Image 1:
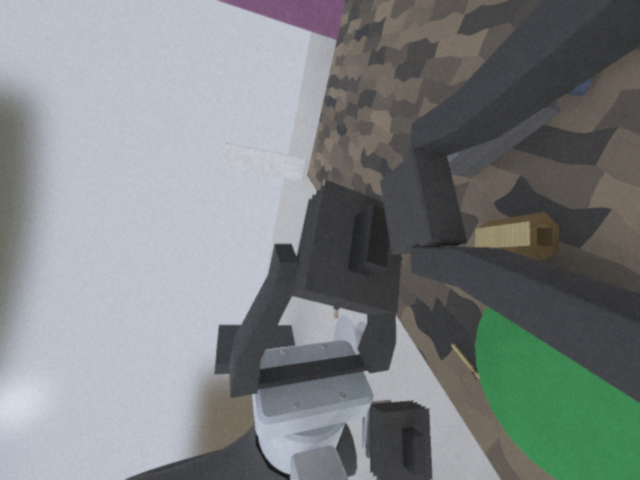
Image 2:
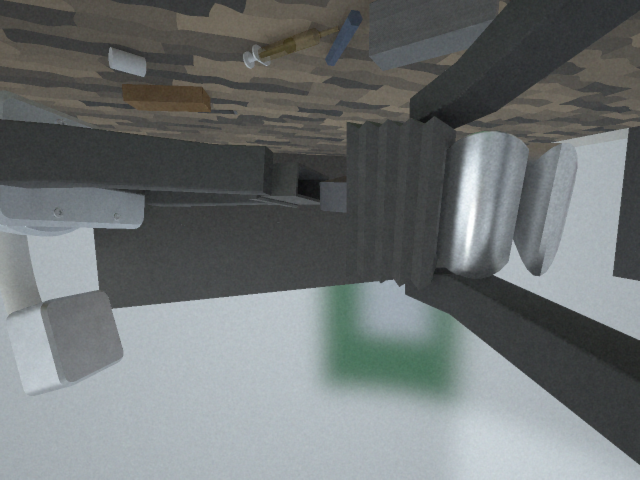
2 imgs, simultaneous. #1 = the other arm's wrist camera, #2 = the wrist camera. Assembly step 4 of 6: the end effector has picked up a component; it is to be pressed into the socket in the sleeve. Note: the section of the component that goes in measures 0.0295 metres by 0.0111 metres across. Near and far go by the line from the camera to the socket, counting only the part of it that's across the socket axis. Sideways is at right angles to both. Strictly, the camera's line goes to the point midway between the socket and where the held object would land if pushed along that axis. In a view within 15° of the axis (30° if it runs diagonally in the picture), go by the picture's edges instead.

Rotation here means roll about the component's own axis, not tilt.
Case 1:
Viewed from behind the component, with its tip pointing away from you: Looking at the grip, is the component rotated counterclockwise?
yes

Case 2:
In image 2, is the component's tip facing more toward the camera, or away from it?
away
